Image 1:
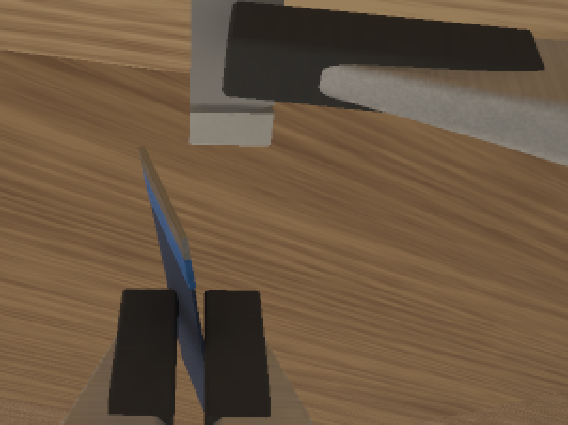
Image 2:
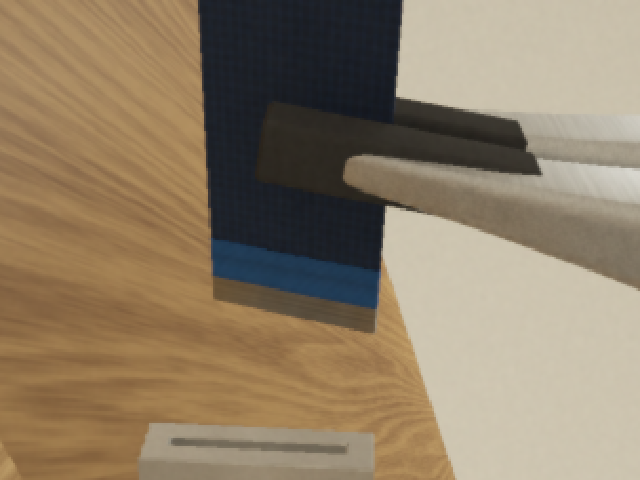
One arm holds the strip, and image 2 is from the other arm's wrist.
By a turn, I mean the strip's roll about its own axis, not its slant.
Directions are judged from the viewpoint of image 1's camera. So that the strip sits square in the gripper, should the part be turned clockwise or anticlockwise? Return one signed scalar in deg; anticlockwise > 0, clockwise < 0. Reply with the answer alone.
-17

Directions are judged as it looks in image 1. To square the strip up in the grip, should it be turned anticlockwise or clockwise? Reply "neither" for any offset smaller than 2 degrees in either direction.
Clockwise
